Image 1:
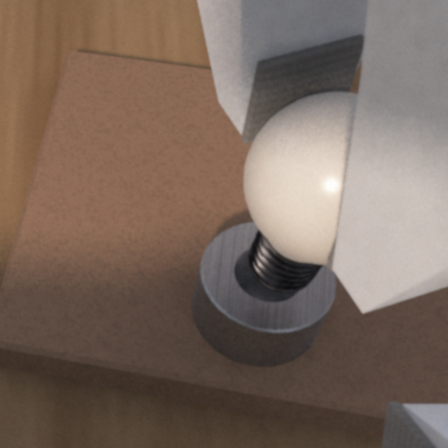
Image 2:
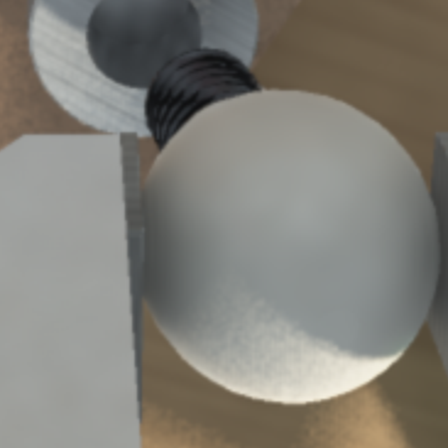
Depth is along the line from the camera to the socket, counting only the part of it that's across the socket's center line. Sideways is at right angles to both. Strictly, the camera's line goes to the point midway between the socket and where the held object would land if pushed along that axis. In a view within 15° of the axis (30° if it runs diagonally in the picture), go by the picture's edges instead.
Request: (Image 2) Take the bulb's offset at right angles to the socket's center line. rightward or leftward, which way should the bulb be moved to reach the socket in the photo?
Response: leftward
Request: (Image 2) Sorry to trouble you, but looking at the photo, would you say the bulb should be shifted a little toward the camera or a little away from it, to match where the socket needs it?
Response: toward
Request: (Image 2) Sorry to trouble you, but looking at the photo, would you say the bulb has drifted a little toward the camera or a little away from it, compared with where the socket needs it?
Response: away
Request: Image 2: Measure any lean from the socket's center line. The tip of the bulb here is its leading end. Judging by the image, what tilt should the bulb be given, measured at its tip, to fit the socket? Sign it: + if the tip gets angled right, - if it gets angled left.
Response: 8°
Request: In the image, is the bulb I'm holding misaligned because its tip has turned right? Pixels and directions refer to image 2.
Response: No
